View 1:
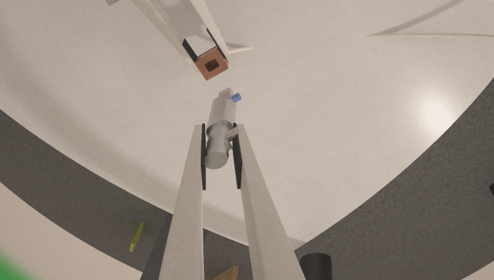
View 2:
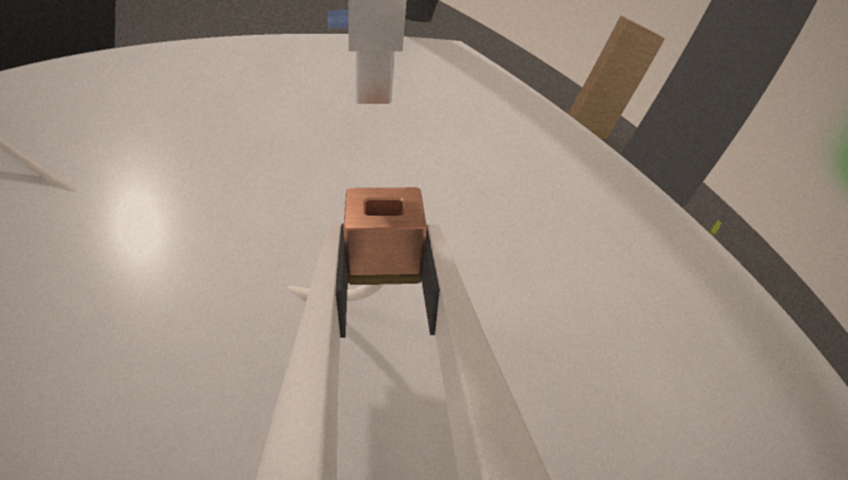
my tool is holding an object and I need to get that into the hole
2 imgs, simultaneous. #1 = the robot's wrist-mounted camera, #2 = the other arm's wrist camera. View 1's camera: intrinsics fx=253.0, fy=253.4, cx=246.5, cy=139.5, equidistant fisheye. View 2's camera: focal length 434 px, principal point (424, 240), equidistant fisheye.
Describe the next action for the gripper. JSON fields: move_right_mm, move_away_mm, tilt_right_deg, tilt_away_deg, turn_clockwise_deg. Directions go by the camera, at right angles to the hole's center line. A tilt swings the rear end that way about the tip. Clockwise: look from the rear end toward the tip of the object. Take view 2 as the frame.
{"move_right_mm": 3.3, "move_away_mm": -19.8, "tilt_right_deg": -1, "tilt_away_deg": 5, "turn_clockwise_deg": 1}

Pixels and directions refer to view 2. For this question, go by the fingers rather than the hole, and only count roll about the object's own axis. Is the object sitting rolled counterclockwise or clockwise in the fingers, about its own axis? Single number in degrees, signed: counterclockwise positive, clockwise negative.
31

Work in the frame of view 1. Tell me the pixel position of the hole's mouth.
(211, 65)

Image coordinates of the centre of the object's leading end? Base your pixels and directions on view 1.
(226, 93)

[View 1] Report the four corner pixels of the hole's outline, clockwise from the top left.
(204, 65), (215, 58), (219, 66), (208, 72)

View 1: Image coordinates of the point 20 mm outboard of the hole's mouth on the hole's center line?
(210, 72)

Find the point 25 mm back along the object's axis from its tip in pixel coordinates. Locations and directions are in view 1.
(224, 104)

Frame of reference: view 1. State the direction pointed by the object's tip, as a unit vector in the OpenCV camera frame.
[-0.02, -0.48, 0.88]

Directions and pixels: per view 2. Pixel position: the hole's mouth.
(384, 206)

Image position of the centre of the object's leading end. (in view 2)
(373, 98)

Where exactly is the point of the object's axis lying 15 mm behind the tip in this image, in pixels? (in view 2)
(375, 51)

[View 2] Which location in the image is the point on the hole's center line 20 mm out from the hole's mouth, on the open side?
(385, 145)

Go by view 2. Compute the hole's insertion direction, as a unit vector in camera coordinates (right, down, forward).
[-0.07, 0.74, 0.67]

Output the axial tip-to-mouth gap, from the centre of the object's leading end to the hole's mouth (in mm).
24.6 mm

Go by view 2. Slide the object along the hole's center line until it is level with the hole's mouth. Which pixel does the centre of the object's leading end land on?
(373, 168)

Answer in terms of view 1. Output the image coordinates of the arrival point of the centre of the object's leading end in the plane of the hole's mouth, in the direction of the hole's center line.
(226, 82)

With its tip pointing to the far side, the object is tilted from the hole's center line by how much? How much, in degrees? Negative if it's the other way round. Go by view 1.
4
